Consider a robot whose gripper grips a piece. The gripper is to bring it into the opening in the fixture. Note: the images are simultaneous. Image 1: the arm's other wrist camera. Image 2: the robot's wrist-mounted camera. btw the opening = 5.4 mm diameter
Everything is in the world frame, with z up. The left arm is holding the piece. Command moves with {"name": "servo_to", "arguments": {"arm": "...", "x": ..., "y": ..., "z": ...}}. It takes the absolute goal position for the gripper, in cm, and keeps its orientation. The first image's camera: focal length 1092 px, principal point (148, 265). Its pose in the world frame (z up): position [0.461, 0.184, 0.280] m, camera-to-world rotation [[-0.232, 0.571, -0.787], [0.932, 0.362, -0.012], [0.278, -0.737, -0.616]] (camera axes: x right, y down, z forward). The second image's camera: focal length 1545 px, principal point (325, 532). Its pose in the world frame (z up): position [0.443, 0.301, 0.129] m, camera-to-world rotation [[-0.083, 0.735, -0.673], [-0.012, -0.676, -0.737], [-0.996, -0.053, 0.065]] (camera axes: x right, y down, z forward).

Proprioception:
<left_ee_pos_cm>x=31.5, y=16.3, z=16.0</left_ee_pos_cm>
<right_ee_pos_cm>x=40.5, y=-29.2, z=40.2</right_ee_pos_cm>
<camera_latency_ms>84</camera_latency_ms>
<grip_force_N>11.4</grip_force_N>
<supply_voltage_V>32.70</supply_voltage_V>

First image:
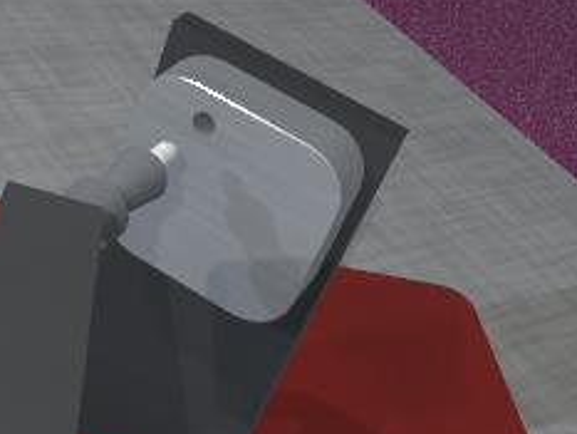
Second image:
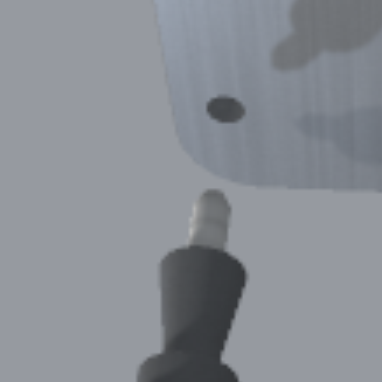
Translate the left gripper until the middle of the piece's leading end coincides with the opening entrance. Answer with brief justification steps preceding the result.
Now at x=31.5, y=16.3, z=16.0
Move by x=-1.5, y=0.4, z=0.0
x: 31.5 - 1.5 = 30.0
y: 16.3 + 0.4 = 16.7
z: 16.0 + 0.0 = 16.0
Answer: {"name": "servo_to", "arguments": {"arm": "left", "x": 30.0, "y": 16.7, "z": 16.0}}
